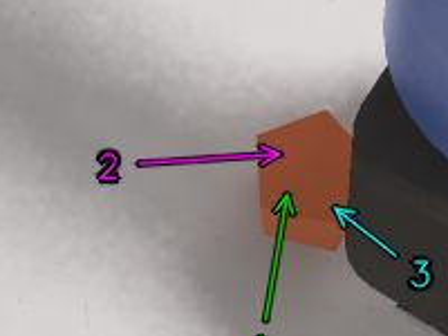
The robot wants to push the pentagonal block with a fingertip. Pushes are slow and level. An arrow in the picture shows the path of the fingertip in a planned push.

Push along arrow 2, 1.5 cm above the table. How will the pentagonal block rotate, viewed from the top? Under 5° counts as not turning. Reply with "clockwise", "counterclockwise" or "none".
clockwise
